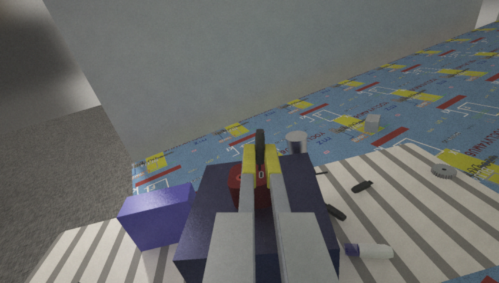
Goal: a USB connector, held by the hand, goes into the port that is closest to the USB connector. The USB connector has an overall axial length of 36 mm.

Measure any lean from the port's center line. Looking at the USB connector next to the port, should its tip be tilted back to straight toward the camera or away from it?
Its tip should be tilted back away from the camera.

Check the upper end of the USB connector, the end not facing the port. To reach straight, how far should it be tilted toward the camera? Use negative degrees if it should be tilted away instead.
4.3°

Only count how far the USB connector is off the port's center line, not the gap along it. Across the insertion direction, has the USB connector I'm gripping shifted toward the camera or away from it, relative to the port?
It has shifted toward the camera.

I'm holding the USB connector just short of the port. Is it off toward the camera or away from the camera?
It's off toward the camera.

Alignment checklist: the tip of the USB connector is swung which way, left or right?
left
